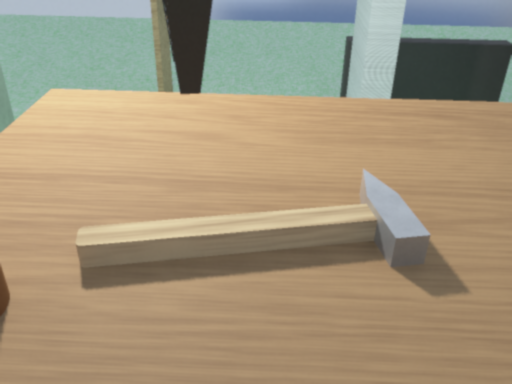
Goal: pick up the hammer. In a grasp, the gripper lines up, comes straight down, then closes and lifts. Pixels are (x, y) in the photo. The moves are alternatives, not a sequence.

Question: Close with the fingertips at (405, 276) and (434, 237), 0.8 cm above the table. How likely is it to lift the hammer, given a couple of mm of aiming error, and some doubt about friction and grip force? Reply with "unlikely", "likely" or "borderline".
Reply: unlikely

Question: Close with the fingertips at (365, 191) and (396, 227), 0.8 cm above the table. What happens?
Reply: A finger hits the hammer on the way in.

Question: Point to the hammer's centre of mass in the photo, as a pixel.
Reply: (368, 221)
